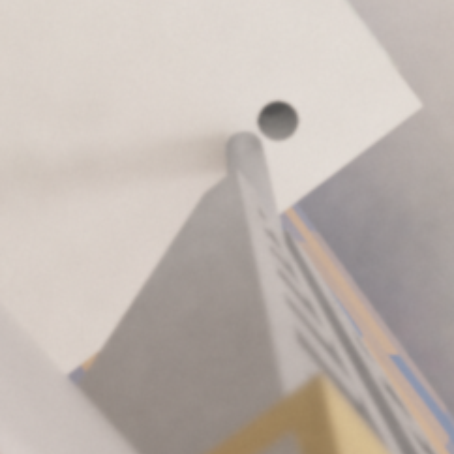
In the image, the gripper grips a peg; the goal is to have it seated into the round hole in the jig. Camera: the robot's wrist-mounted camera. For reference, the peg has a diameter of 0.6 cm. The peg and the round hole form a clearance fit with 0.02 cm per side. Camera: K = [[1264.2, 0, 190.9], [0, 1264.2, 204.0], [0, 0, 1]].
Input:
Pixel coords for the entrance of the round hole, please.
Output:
[278, 121]

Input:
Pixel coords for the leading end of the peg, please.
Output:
[244, 149]

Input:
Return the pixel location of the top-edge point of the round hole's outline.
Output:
[278, 100]

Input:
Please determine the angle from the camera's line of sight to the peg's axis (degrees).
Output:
14

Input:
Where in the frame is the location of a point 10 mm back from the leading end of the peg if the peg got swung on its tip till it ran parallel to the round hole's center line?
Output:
[247, 166]

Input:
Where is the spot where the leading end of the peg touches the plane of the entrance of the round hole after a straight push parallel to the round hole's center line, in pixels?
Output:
[244, 149]

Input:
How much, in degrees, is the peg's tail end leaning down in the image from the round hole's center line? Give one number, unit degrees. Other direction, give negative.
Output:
0

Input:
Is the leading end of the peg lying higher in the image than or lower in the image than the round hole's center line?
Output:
lower

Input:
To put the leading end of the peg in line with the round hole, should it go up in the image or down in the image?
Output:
up

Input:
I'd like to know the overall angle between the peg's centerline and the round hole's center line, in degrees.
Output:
0
